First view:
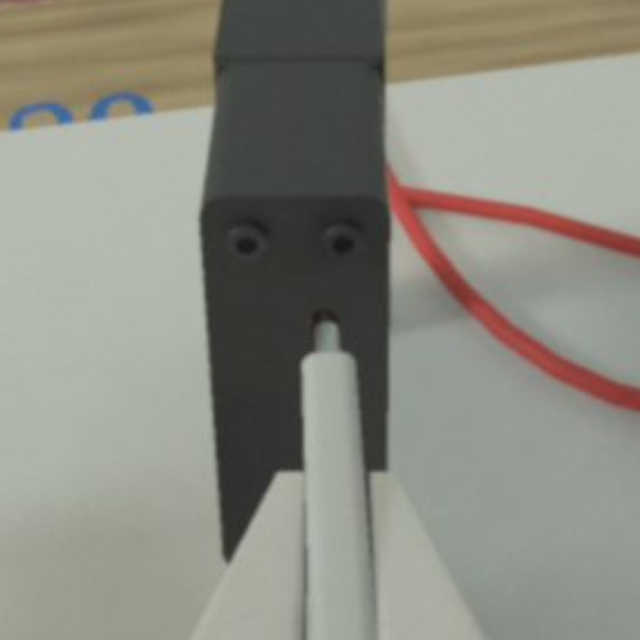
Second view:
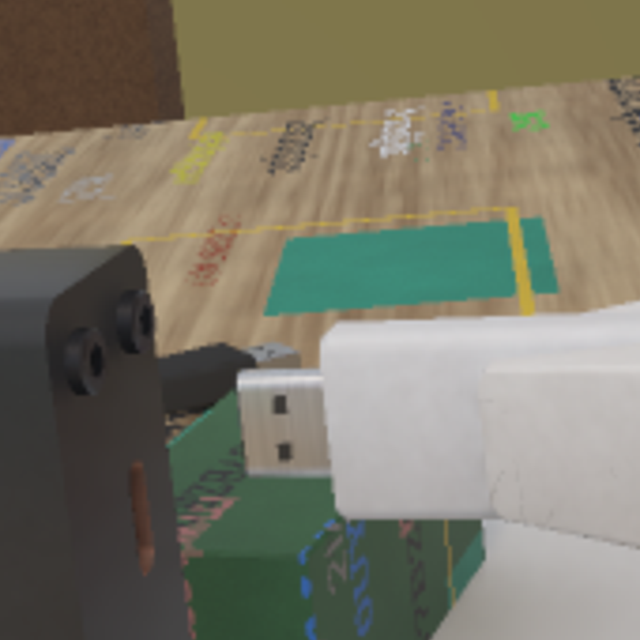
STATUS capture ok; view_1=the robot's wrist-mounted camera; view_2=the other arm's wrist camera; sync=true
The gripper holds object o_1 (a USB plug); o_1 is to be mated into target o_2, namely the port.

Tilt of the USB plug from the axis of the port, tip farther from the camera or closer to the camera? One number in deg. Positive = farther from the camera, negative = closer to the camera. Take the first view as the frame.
0
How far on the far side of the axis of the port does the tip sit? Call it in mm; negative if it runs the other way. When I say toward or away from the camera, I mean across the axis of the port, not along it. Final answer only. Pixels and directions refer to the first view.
-7.4
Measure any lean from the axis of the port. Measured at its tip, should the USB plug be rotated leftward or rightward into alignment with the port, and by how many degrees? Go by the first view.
Rightward, 2°
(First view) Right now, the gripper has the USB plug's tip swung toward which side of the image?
Left
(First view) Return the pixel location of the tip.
(326, 350)
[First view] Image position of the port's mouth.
(325, 339)
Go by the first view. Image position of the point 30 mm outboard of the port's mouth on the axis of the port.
(325, 582)
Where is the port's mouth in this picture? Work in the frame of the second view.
(141, 517)
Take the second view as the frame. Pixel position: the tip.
(243, 423)
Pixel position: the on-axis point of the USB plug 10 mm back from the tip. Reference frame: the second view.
(374, 420)
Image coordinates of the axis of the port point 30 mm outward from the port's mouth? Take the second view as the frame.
(530, 521)
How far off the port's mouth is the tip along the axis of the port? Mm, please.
9.0 mm
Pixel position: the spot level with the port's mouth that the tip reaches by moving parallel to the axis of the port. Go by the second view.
(131, 424)
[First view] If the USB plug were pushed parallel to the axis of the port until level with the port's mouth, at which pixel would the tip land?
(326, 289)
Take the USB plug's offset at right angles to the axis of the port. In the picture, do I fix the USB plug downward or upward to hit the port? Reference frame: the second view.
Fix it downward in the picture.
